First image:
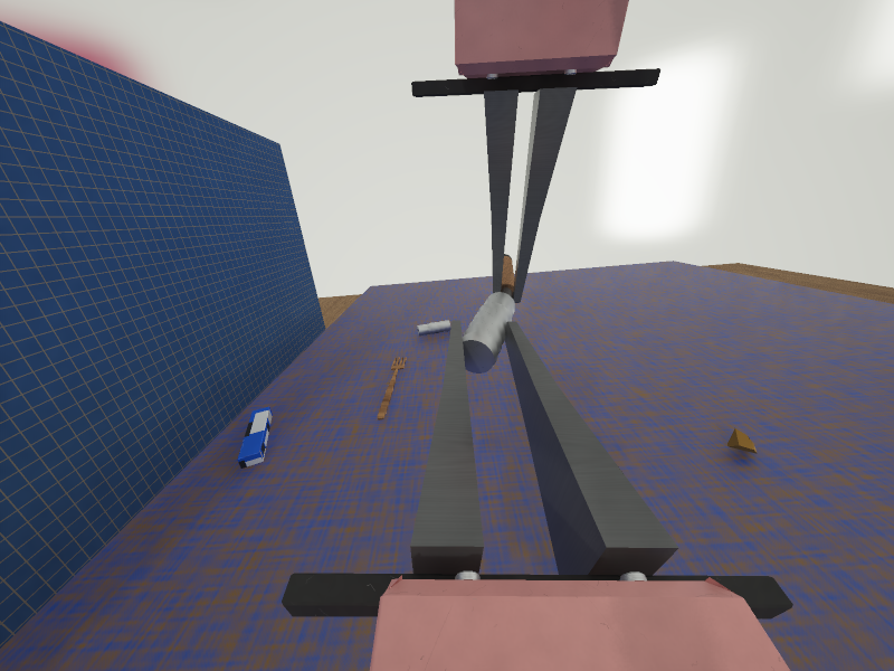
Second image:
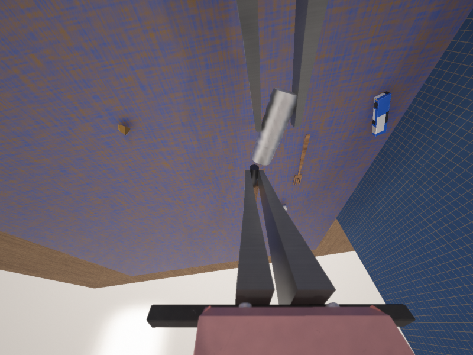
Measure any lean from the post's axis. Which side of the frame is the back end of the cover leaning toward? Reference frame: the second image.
Right
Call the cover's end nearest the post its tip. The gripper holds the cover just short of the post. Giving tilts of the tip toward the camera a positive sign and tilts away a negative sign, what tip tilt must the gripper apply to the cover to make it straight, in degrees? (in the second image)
-6°
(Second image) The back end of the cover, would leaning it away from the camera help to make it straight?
No
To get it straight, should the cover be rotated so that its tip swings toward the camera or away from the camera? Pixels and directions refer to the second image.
Away from the camera
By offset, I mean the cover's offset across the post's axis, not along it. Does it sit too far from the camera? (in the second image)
No.
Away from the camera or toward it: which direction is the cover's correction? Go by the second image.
Away from the camera.
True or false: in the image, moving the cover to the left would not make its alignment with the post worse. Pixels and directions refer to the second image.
True
